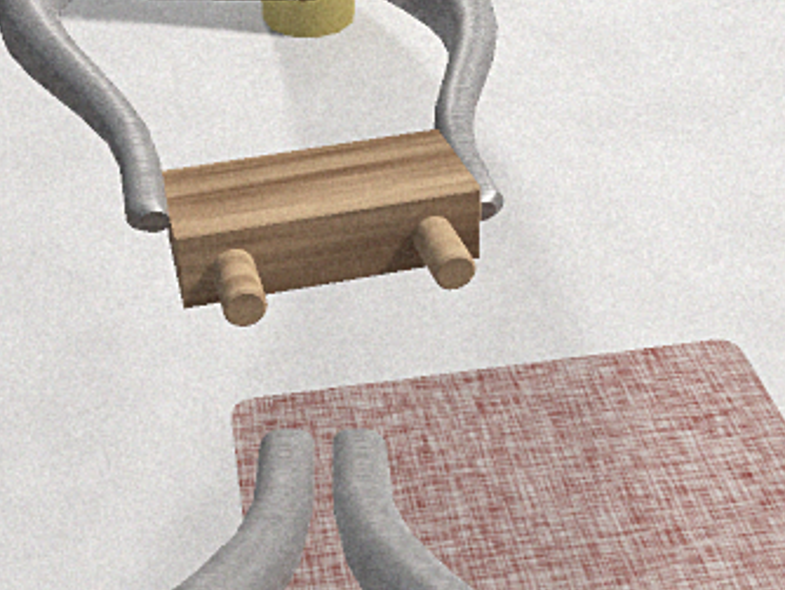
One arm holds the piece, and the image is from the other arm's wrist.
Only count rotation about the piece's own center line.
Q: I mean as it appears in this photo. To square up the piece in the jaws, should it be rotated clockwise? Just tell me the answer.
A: Yes
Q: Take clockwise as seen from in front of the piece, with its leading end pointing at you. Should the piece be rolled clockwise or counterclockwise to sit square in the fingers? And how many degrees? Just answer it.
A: Clockwise, 8°
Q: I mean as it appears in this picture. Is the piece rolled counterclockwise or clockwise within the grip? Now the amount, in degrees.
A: Counterclockwise, 8°
